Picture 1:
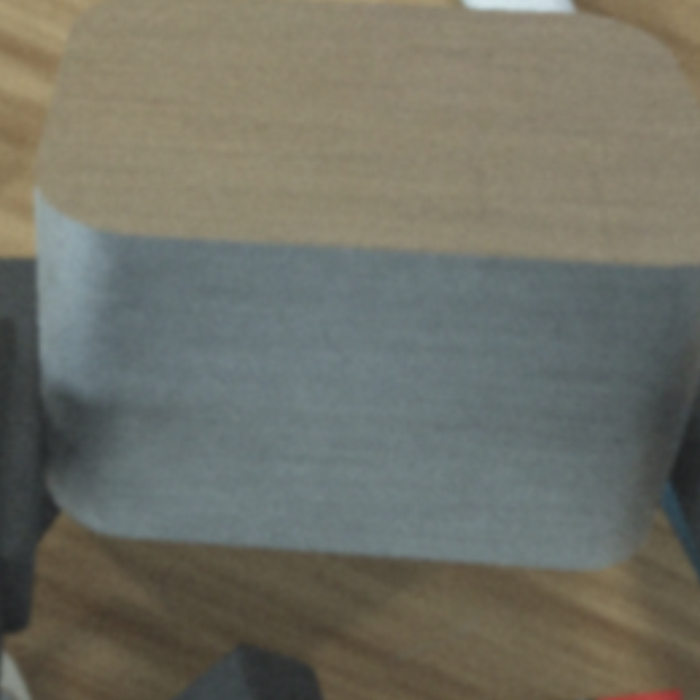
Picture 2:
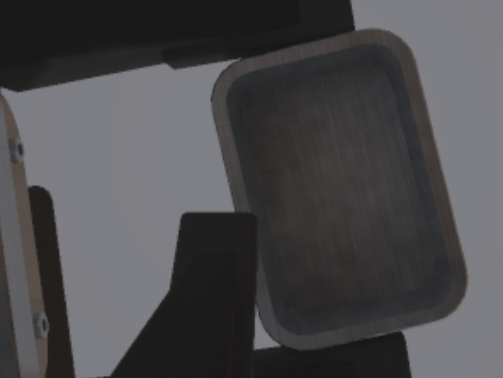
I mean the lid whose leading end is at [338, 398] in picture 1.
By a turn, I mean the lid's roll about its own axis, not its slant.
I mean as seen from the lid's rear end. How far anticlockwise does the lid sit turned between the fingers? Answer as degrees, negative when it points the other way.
-4

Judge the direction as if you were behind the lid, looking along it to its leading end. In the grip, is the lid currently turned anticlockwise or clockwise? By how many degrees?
Clockwise, 4 degrees

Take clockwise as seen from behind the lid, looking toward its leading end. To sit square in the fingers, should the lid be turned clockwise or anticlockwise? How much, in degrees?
Anticlockwise, 4 degrees
